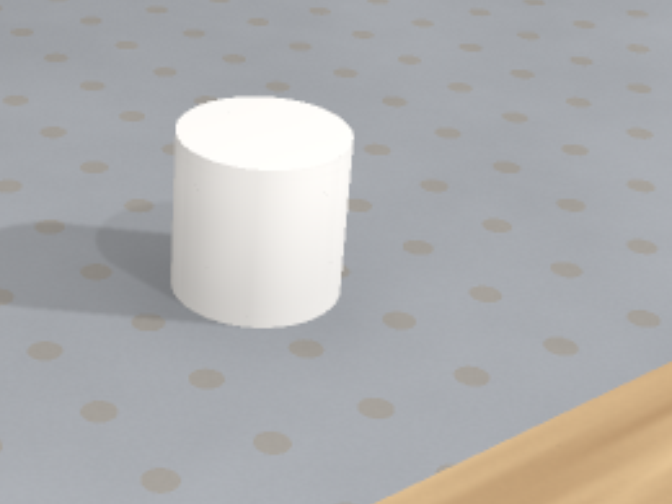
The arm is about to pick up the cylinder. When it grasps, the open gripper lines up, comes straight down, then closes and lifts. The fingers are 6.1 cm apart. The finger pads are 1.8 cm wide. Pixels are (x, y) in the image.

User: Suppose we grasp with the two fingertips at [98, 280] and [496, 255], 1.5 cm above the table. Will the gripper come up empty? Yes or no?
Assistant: Yes
